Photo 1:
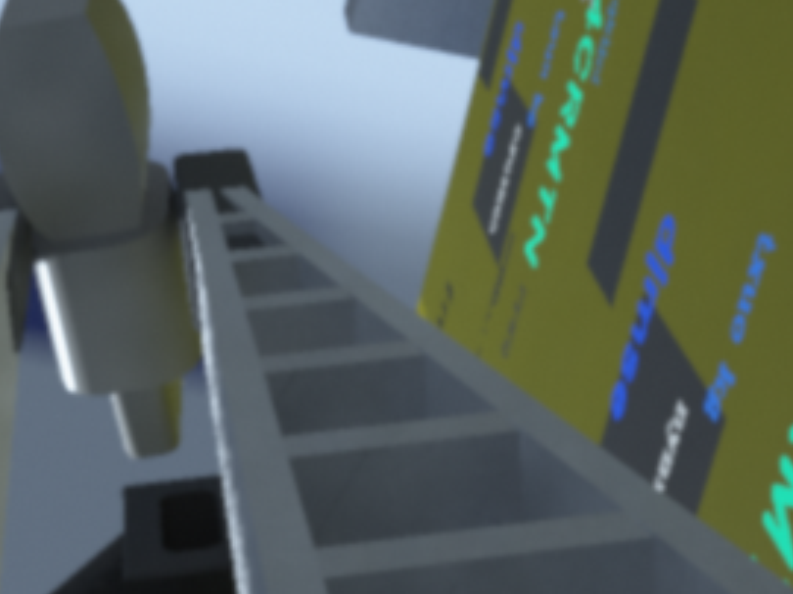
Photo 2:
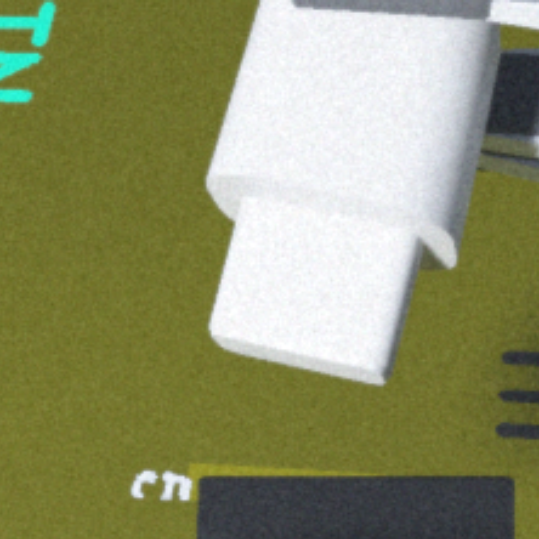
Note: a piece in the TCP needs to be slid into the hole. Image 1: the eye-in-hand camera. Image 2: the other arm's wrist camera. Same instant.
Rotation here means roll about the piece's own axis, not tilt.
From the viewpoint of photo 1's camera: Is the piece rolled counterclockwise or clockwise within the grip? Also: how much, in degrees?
clockwise, 6°
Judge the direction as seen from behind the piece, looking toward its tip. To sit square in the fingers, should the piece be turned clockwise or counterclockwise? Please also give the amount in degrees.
counterclockwise, 6°
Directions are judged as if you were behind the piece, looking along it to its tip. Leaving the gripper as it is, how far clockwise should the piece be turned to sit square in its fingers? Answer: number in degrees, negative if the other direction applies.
-6
